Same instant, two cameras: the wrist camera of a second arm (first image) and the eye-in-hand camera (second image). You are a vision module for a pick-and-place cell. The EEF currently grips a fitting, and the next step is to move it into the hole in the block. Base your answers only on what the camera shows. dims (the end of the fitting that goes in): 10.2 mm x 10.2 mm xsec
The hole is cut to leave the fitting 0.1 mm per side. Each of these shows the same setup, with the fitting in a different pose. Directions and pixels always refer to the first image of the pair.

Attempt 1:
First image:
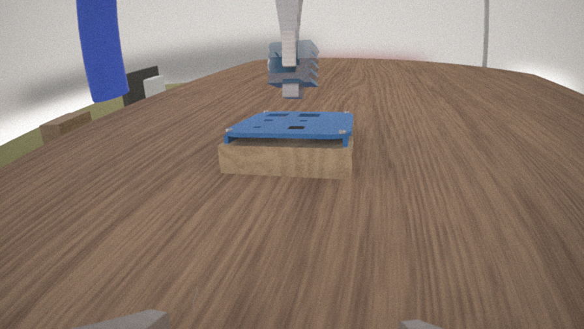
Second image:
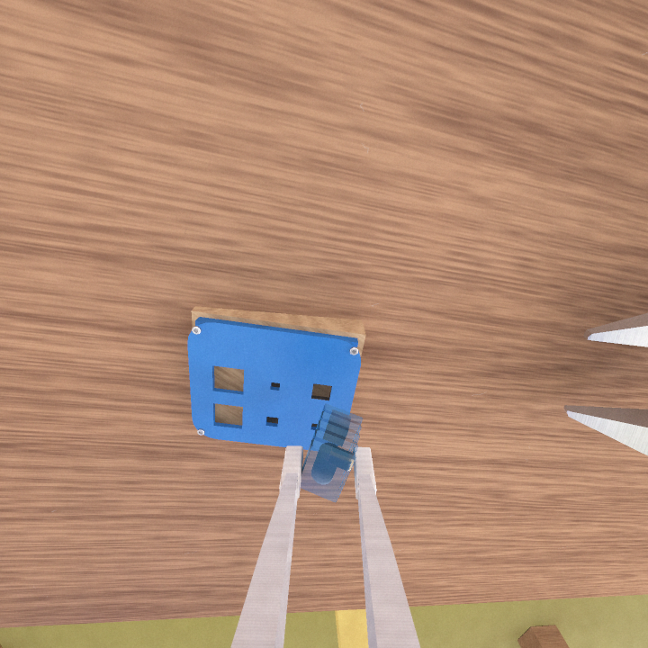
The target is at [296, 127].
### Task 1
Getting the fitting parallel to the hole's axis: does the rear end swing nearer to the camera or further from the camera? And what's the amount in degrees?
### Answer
nearer, 12 deg

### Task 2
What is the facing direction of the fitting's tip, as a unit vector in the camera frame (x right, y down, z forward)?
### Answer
[-0.03, 1.00, 0.09]

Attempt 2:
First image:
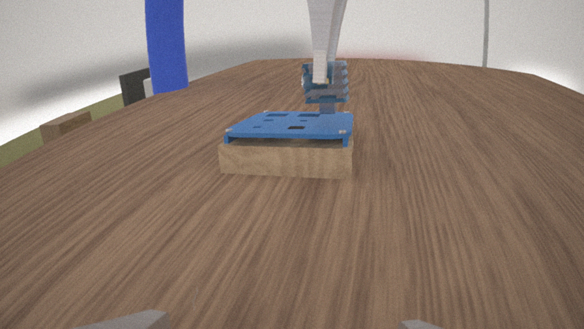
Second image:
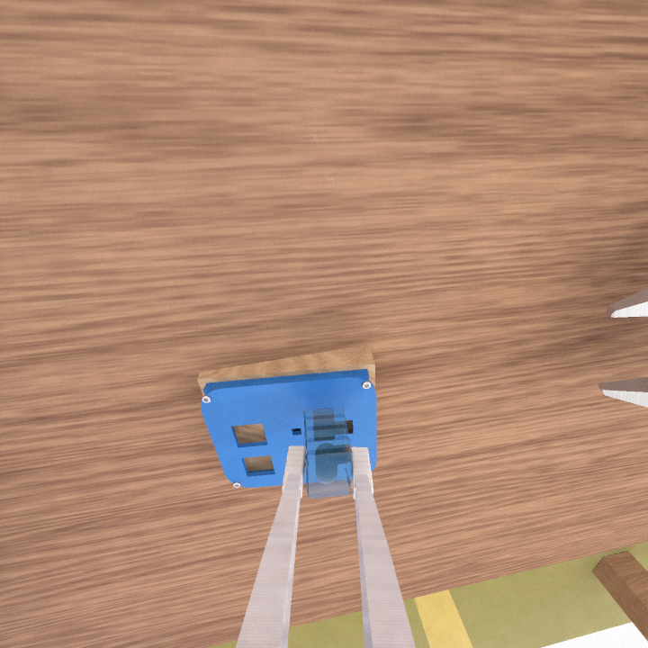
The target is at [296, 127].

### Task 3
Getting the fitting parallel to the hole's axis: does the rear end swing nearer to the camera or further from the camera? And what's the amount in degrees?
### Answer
further, 3 deg

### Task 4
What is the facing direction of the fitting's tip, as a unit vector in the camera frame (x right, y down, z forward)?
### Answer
[0.10, 0.94, 0.34]

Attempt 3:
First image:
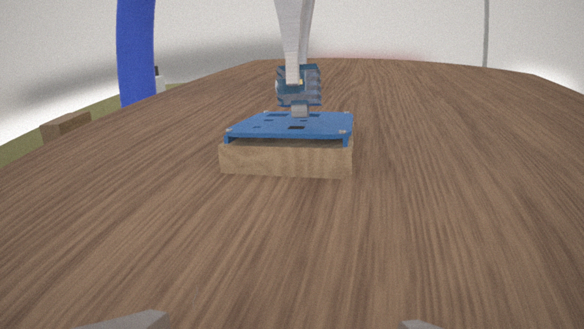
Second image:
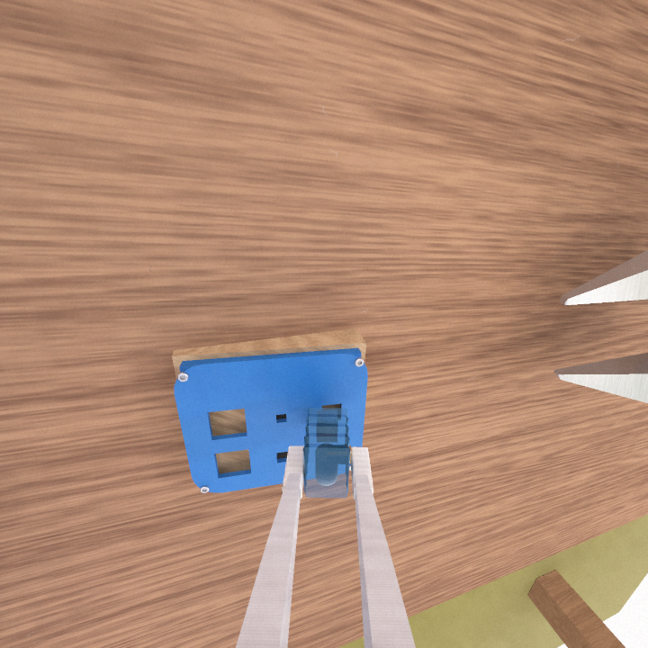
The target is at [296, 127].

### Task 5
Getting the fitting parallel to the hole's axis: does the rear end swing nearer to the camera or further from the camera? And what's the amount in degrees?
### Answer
nearer, 12 deg

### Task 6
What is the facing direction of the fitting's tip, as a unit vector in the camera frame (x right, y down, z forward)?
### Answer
[0.03, 0.99, 0.10]
